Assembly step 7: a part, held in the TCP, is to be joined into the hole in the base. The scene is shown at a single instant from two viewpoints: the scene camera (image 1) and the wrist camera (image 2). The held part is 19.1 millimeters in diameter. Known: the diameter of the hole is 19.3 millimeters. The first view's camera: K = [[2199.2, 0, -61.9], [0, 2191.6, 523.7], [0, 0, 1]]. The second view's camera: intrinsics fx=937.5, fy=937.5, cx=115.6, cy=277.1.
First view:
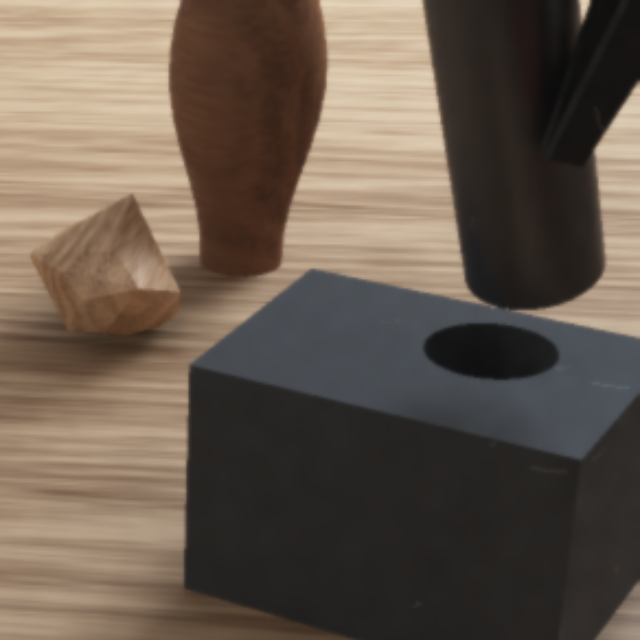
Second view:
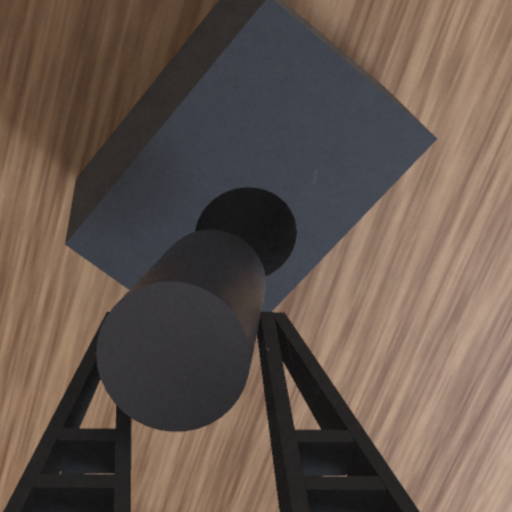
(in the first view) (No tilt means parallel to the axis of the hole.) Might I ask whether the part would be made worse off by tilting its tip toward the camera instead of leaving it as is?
No

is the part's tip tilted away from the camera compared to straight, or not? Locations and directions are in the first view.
yes

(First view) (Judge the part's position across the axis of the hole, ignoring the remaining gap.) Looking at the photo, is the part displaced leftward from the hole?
No

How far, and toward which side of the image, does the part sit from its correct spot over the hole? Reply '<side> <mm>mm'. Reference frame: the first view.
right 5mm

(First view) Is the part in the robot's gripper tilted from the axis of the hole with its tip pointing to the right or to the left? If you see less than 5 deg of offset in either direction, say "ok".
right

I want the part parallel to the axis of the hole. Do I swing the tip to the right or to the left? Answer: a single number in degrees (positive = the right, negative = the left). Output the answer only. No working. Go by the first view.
-11

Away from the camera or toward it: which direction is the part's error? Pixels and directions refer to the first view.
Toward the camera.

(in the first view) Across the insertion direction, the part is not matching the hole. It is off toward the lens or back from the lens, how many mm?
Toward the lens, 6 mm.
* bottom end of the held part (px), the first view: (534, 267)
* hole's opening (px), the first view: (490, 350)
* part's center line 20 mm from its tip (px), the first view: (519, 148)
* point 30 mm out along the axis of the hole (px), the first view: (510, 155)
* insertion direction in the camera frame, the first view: [0.03, 0.87, 0.50]
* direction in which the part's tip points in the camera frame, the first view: [0.27, 0.72, 0.64]
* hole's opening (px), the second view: (245, 235)
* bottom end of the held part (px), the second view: (211, 283)
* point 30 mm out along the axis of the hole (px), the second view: (266, 306)
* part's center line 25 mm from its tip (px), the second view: (195, 313)
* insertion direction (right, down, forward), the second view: [0.02, -0.42, 0.91]
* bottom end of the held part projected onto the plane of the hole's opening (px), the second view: (204, 246)
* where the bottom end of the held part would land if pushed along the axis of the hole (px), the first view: (523, 372)

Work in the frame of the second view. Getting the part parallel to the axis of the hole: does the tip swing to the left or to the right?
left
